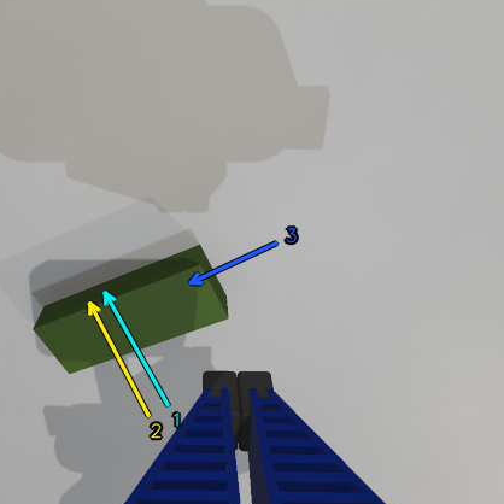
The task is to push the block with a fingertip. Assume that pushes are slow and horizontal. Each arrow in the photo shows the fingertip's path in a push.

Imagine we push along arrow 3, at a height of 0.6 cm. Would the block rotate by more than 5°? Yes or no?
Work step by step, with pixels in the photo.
The push goes from (276, 243) to (190, 282).
In the photo, it goes mostly left.
The center of mass is at (131, 312).
The push's line passes through the center of mass.
Pushing left, through the center of mass, slides it with almost no turn.
Answer: No
